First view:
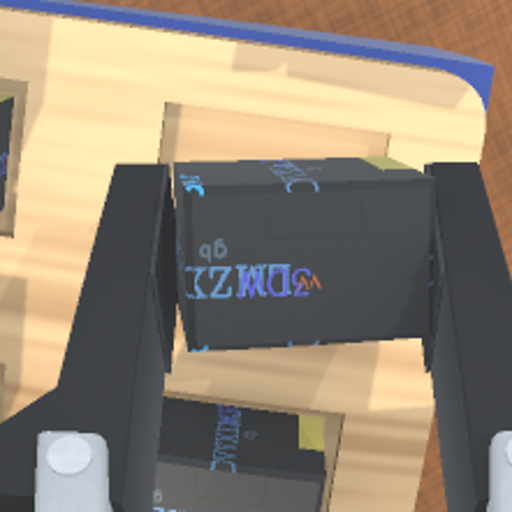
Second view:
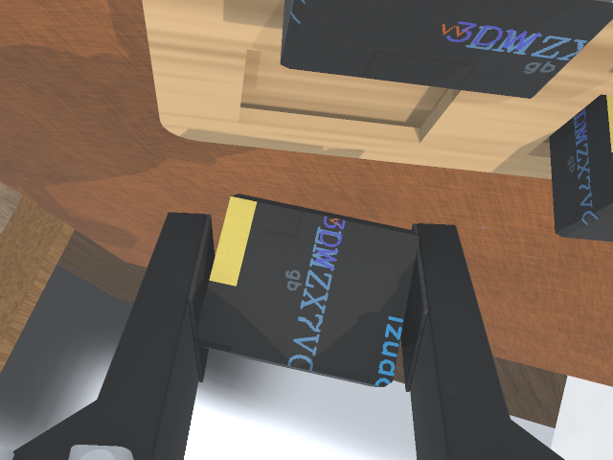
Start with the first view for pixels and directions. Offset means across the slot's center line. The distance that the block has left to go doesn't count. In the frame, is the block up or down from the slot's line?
It's up from the line in the frame.
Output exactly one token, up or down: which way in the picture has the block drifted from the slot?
up
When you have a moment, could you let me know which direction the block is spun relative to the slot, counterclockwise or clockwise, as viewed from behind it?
Counterclockwise
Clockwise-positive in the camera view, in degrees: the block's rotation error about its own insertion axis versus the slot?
-8.3°
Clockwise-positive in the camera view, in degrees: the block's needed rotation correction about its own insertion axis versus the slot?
8.3°
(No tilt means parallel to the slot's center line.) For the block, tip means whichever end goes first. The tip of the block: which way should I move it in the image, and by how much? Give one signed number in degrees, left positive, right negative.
-9.4°
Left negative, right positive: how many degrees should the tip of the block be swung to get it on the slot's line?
9.4°
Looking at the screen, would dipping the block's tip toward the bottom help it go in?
No
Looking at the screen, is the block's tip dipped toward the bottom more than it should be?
Yes
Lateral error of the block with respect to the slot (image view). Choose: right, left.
Right
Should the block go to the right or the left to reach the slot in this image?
The left
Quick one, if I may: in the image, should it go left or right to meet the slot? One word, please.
left
